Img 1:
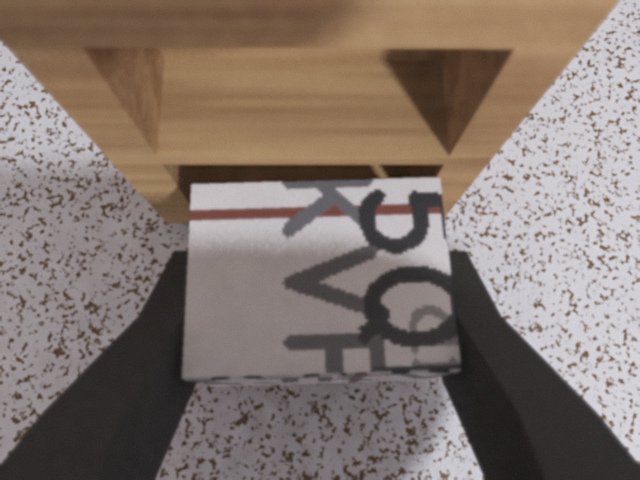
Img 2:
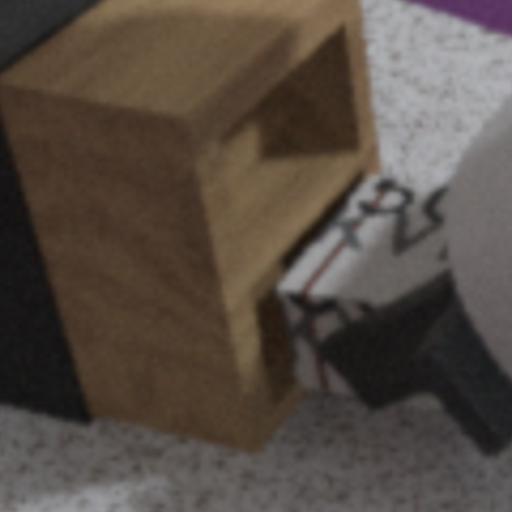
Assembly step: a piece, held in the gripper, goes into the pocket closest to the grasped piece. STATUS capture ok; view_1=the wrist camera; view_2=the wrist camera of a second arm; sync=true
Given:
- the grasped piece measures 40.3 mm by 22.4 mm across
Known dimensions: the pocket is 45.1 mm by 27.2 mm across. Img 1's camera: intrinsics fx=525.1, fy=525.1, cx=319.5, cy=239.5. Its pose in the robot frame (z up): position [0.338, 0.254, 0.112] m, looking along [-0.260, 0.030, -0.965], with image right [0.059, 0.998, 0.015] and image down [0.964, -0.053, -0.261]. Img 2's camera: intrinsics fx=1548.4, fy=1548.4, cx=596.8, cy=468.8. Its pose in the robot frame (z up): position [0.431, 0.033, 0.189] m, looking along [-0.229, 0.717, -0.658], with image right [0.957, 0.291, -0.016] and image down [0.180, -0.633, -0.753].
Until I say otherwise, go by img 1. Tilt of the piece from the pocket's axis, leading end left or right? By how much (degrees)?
Left, 1 degree
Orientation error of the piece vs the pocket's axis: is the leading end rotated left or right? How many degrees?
Left, 1 degree
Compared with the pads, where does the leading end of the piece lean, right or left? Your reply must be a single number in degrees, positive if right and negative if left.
-2
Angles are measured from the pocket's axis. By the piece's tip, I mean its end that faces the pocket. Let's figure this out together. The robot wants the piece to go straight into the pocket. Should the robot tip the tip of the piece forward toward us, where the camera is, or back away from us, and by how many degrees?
Forward toward us, 3 degrees.
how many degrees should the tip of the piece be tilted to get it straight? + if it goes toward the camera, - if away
+3°
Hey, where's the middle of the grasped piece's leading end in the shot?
(316, 205)
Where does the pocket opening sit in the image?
(305, 193)
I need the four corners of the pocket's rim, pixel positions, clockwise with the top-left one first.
(162, 164), (444, 164), (412, 216), (198, 216)
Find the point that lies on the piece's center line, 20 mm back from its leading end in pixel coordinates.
(319, 313)
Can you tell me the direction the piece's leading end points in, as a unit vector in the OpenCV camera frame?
[-0.03, -0.95, 0.31]
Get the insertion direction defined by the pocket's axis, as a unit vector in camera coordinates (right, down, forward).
[-0.01, -0.97, 0.26]
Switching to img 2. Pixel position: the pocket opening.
(319, 284)
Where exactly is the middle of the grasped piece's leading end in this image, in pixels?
(335, 278)
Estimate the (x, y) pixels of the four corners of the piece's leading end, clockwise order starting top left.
(369, 174), (387, 269), (299, 386), (275, 288)
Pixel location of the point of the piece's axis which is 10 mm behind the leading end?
(382, 284)
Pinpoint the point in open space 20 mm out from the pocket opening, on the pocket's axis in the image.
(413, 304)
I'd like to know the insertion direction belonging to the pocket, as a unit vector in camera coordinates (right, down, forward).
[-0.94, -0.21, 0.27]
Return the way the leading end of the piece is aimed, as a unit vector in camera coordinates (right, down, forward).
[-0.95, -0.16, 0.28]
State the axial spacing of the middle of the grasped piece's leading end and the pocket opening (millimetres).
2.4 mm
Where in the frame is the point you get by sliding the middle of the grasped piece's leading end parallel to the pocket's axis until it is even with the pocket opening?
(324, 275)
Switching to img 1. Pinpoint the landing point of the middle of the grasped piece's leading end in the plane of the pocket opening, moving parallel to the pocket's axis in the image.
(316, 192)
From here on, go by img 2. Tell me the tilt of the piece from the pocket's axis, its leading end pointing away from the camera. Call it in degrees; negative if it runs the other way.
1
